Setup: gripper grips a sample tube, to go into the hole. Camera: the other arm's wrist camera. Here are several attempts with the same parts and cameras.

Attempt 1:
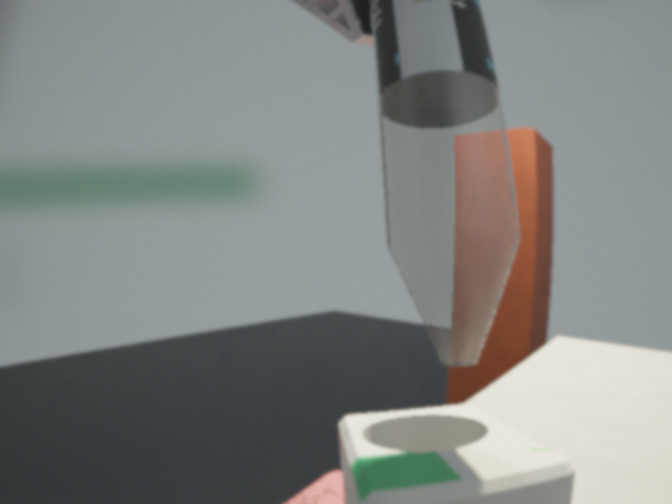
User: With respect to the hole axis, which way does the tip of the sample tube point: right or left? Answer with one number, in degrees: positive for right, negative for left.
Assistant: 0.0

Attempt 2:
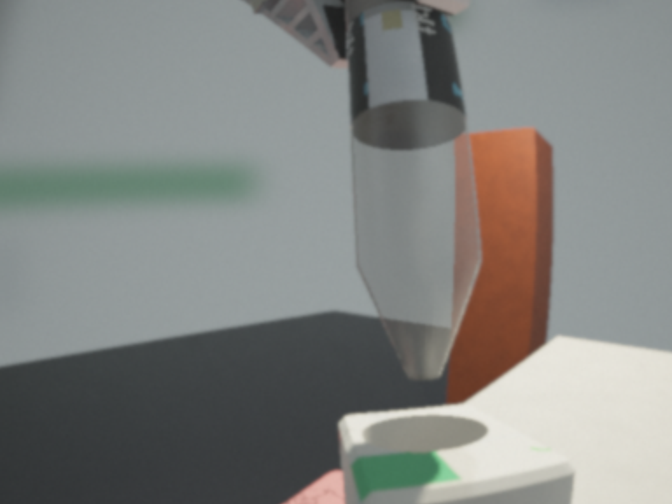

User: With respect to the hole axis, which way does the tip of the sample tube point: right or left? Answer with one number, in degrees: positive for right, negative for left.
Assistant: 0.0

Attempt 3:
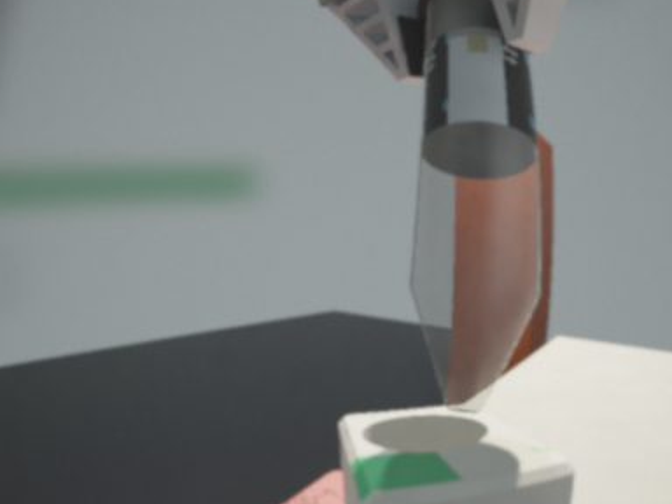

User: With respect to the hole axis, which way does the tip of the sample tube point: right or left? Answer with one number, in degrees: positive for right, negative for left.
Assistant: -7.4

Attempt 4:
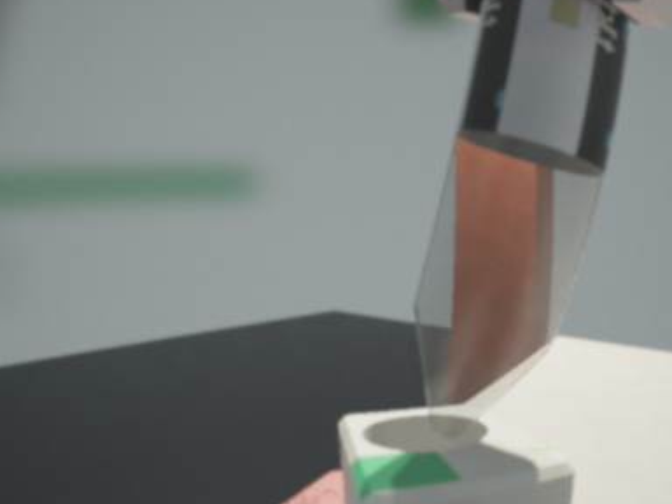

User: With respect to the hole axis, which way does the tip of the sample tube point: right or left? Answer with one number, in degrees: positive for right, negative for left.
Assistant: -17.4

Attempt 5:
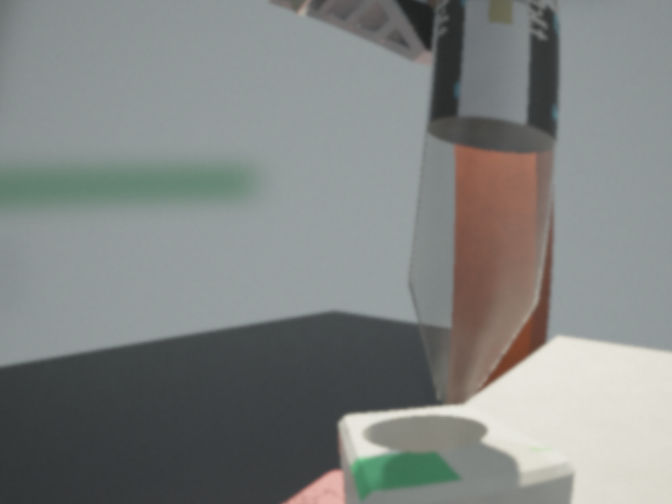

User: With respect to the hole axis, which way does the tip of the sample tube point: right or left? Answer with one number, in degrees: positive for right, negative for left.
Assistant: -10.9

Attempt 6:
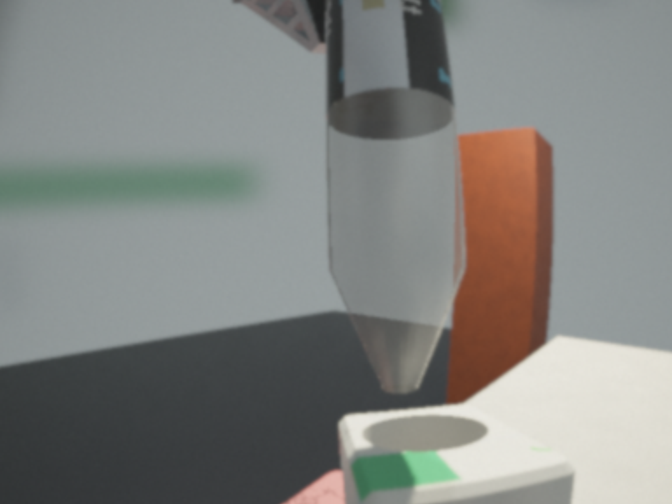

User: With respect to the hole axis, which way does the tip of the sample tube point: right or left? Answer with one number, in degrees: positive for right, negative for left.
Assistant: -1.2

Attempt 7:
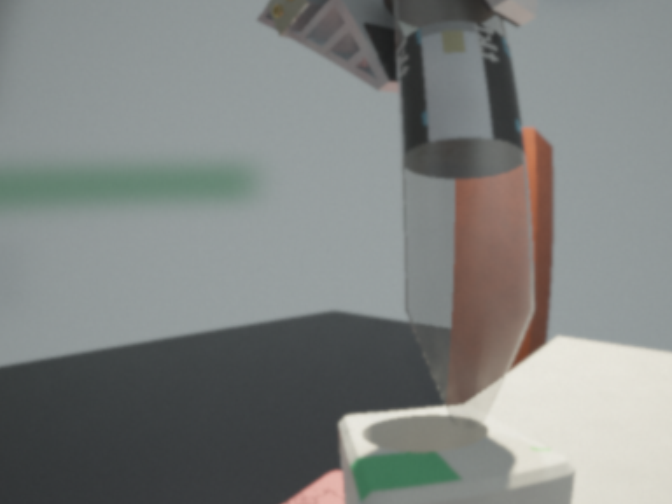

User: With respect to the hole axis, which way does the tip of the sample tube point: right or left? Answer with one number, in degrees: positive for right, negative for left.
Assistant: -2.1
